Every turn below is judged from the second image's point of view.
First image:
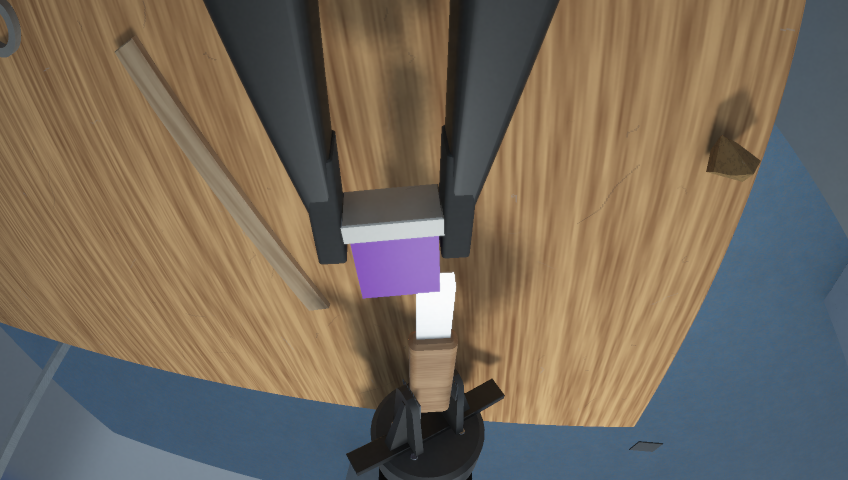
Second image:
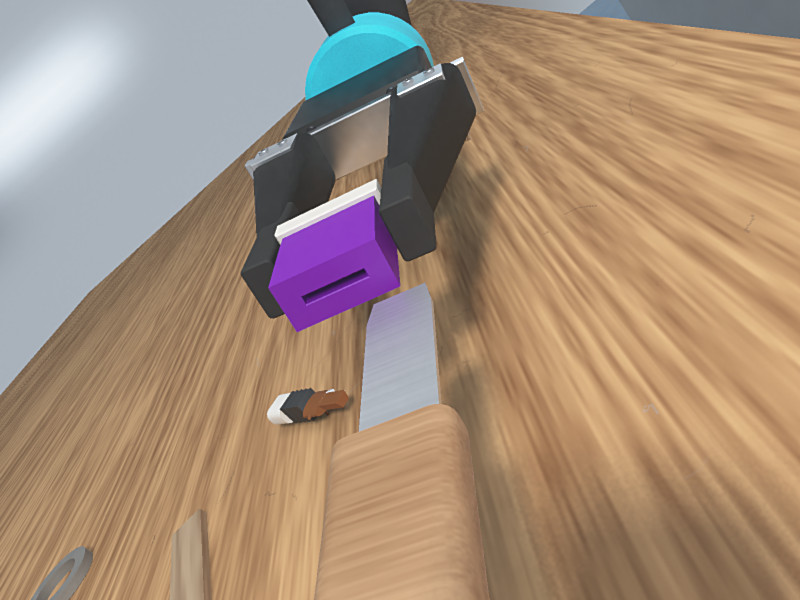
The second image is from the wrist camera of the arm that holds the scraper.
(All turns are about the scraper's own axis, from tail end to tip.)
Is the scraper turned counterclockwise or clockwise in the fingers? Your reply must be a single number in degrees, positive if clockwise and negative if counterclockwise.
-26
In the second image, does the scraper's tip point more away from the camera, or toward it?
away
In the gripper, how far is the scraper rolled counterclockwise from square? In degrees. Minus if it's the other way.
26
